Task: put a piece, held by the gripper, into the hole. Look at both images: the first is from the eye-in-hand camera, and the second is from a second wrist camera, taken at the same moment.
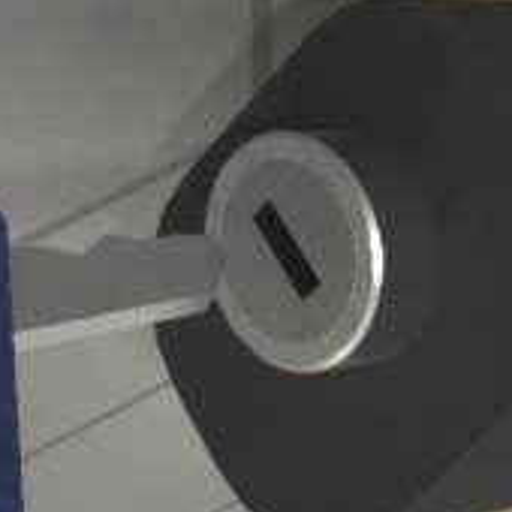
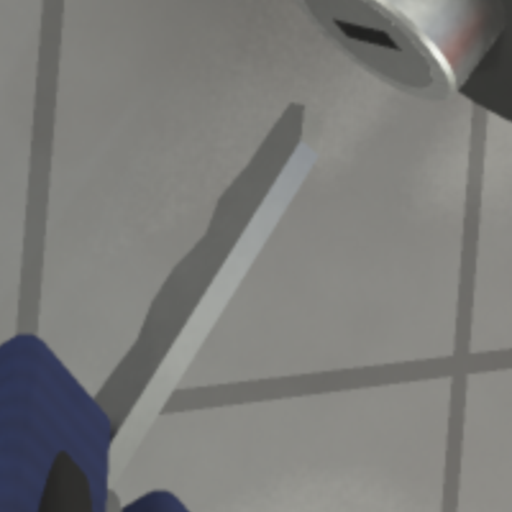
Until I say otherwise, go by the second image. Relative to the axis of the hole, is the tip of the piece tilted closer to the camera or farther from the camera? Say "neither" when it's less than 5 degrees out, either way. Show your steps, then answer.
If it were straight, the piece would be seen about 75° from end-on
It's seen about 77° from end-on
Its tail end leans 77 - 75 = 2° farther from the camera, so its tip points closer to the camera
So: neither
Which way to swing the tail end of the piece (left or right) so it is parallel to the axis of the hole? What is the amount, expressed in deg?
left, 5 degrees
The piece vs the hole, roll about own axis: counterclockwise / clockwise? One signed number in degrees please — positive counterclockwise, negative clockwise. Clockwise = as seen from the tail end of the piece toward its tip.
6
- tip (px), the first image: (212, 255)
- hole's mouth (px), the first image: (286, 249)
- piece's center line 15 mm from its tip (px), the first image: (58, 285)
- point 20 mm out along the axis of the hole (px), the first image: (100, 265)
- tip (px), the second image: (306, 111)
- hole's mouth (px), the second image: (366, 34)
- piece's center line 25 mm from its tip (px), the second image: (134, 384)
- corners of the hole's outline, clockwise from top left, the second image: (331, 18), (386, 31), (402, 50), (347, 36)
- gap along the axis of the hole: 8.3 mm
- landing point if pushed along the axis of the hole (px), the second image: (366, 34)
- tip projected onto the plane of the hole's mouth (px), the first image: (285, 249)
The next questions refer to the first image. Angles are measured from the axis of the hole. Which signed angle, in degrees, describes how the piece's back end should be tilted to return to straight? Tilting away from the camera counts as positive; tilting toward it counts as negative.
-4°
